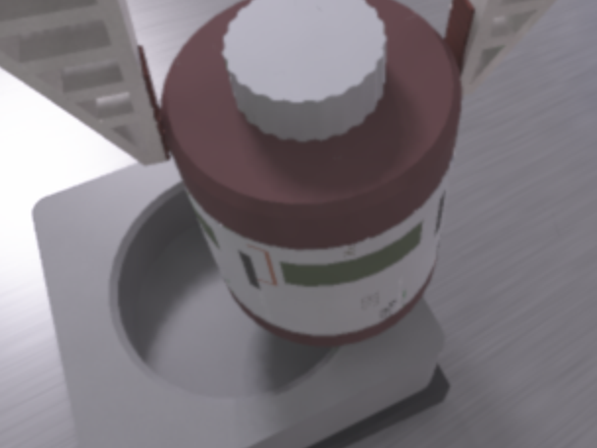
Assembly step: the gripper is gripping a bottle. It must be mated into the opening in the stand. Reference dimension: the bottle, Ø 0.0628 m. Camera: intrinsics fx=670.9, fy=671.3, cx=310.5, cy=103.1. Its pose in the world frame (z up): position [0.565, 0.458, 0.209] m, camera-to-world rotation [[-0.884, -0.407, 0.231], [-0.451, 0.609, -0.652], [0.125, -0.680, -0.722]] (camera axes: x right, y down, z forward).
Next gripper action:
Tilt the bottle's rear end 4° to the right, pivoting on its leading end. Shift the bottle 26.4 mm to the left and 5.3 mm toward the viewer. Then slide it straight in.
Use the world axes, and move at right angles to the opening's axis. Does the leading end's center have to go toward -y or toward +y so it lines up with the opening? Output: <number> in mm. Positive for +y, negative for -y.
18.9
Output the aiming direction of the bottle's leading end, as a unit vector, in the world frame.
[-0.14, -0.16, -0.98]
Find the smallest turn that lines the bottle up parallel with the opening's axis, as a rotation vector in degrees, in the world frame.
[3, -3, 0]
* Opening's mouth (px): [237, 270]
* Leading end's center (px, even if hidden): [327, 239]
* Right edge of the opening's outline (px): [356, 256]
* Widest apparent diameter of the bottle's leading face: 203 px
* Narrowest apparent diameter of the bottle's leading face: 184 px
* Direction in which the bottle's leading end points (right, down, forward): [0.07, 0.62, 0.78]
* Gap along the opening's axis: 2.0 mm
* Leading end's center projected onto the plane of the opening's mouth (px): [327, 243]
